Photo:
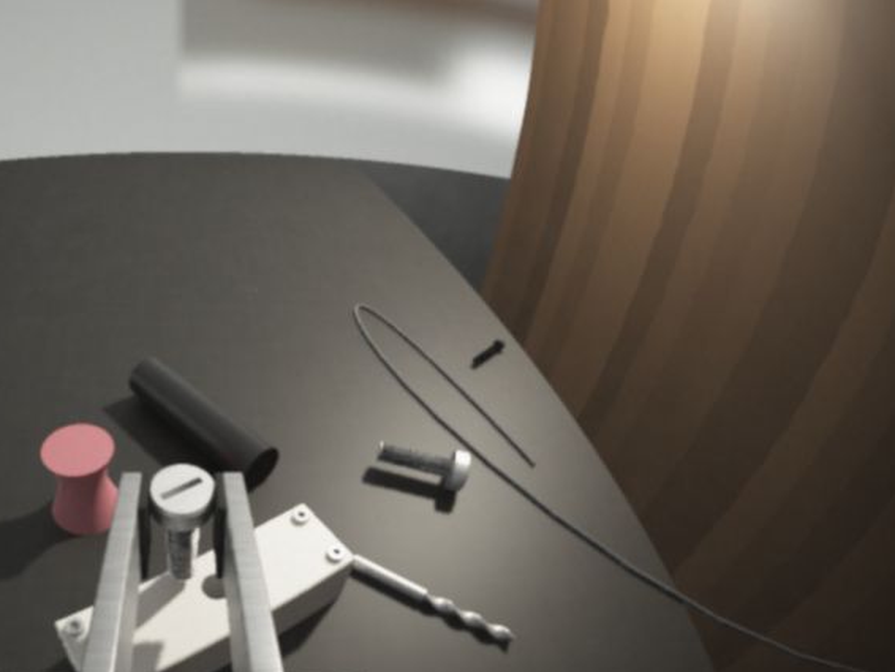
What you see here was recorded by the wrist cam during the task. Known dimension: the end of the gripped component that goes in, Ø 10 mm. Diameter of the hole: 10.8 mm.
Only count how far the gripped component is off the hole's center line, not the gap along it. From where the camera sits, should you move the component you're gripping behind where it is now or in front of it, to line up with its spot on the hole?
In front

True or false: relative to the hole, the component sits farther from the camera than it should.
True

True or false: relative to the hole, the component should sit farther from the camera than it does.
False

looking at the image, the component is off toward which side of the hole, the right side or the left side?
the left side

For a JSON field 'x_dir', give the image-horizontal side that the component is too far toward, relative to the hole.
left

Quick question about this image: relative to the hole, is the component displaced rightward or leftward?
It's displaced leftward.

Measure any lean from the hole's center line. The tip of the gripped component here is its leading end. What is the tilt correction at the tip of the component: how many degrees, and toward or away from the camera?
3° toward the camera
